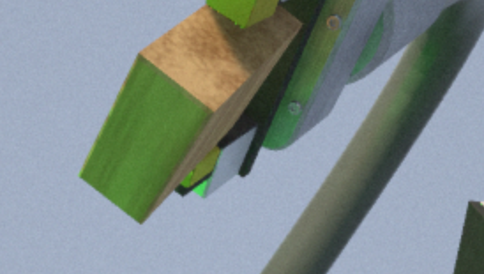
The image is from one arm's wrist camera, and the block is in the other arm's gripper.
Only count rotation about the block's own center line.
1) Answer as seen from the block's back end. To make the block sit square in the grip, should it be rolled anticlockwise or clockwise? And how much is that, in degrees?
Clockwise, 11°
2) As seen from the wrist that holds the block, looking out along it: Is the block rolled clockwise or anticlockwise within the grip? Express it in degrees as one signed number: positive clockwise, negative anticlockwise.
-11
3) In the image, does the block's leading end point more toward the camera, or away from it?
Toward
